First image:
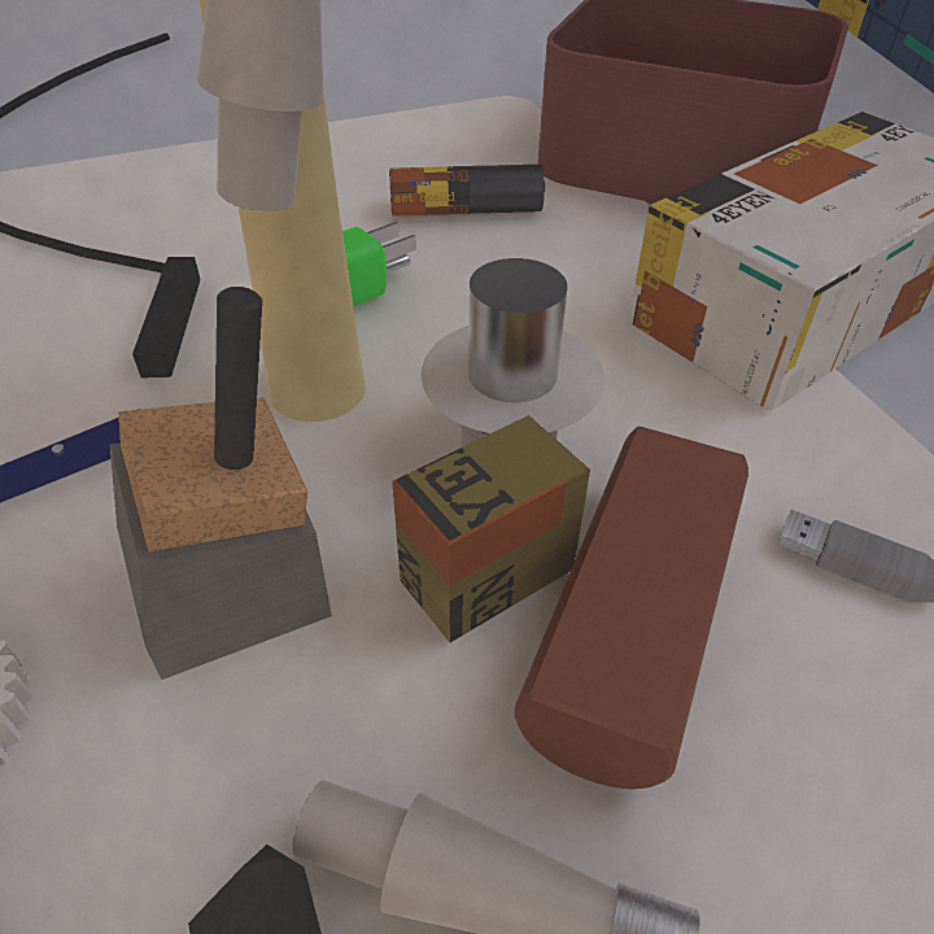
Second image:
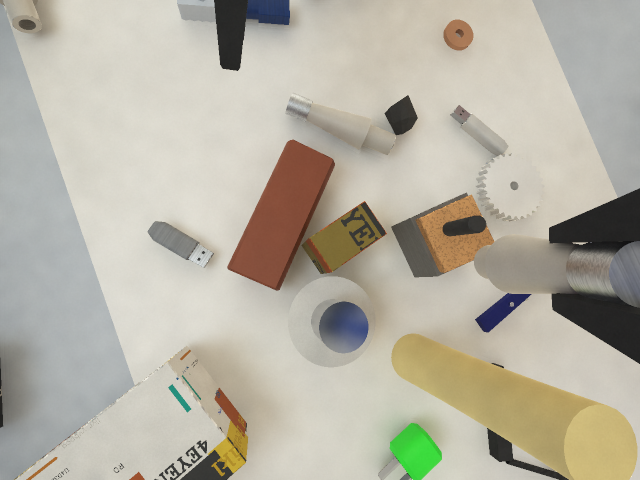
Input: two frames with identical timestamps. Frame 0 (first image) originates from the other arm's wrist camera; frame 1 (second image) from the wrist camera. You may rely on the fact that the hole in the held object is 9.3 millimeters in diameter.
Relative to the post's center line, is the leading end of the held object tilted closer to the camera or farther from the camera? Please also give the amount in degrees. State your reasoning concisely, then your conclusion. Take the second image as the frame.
If it were straight, the held object would be seen about 23° from end-on
It's seen about 23° from end-on
Its back end leans 23 - 23 = 0°
Answer: 0 degrees

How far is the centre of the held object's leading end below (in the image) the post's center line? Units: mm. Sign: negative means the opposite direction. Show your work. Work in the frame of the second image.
Leading end at [491, 262], post at [477, 224]
Gap along the axis ≈ 13.8 mm
Pushed straight on, it lands at [479, 261]
Its miss has a component of 37.1 px down in the image
Scale that way ≈ 2.0 px/mm
Offset = 37.1 / 2.0 = 18.6 mm
Answer: +18.6

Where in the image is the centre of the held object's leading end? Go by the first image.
[256, 195]

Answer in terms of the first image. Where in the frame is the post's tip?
[240, 295]

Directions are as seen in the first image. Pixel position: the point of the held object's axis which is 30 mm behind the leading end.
[263, 41]

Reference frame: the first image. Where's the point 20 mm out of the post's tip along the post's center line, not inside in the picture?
[243, 202]

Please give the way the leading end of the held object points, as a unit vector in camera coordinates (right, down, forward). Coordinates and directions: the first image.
[-0.21, 0.75, 0.63]

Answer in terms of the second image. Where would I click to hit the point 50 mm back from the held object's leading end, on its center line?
[559, 267]

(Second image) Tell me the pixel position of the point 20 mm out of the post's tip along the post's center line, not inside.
[495, 220]

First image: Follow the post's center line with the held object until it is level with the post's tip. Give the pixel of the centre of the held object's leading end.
[253, 254]
